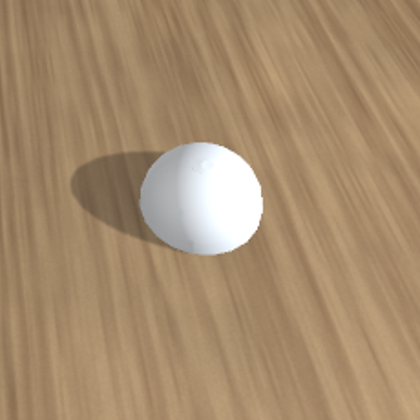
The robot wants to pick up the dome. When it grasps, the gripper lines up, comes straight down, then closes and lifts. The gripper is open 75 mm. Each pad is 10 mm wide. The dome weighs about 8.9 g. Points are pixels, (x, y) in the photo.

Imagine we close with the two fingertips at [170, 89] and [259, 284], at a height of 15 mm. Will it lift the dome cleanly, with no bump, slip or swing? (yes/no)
no
